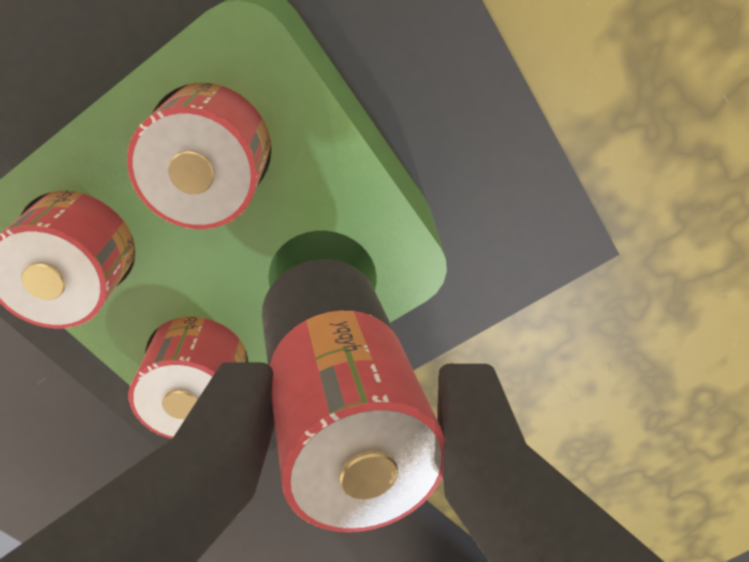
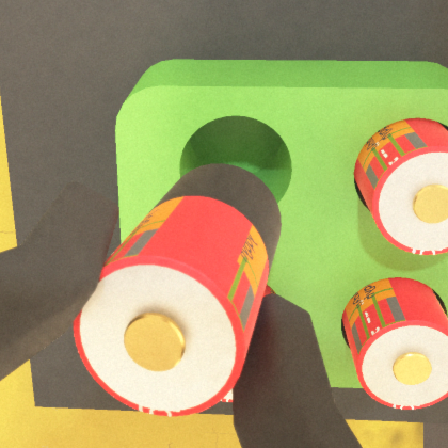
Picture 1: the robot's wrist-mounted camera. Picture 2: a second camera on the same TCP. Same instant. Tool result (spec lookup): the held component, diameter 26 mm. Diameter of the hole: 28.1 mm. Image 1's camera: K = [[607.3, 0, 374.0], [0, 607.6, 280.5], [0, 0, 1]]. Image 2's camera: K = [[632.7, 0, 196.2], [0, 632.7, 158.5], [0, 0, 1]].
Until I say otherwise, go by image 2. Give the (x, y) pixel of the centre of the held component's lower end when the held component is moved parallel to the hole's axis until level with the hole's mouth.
x=224, y=182
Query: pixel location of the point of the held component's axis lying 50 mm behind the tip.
x=155, y=339
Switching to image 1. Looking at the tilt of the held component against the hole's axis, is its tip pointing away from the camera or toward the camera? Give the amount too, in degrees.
Away, 3 deg
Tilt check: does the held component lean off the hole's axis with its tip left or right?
Left
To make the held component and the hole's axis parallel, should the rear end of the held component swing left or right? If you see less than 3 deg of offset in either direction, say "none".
Left
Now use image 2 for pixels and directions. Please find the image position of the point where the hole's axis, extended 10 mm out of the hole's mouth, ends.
x=235, y=184
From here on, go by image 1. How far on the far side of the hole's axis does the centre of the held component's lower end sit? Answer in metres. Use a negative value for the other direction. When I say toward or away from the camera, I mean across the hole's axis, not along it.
-0.0044
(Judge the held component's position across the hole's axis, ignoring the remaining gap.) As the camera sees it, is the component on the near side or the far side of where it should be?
the near side
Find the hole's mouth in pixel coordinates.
x=322, y=279
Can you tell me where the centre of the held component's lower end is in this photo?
x=320, y=311
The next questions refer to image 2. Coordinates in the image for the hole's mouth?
x=235, y=169
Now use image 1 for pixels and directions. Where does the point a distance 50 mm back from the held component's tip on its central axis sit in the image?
x=367, y=472
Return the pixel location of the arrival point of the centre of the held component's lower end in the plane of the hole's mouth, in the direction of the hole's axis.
x=323, y=264
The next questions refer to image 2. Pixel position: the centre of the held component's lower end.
x=222, y=220
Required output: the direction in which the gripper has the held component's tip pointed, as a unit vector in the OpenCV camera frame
[0.23, -0.25, 0.94]
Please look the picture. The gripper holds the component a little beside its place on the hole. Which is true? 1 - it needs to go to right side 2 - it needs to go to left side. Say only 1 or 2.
1
